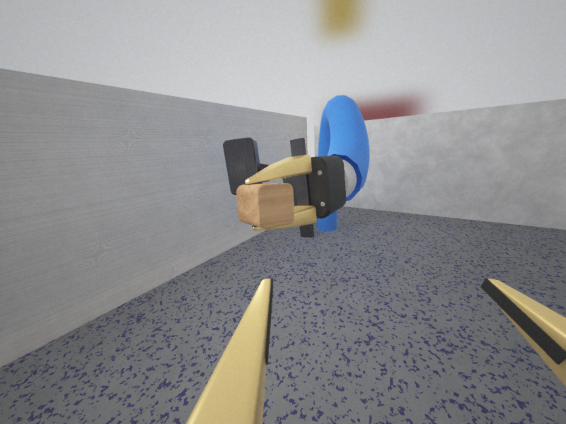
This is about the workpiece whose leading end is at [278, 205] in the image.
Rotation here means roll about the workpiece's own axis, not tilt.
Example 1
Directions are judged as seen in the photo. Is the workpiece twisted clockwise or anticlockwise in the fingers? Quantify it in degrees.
clockwise, 5 degrees
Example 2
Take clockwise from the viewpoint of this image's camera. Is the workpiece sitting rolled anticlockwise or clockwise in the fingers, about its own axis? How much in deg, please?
clockwise, 5 degrees
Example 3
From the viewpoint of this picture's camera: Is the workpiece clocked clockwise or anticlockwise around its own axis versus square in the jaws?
clockwise
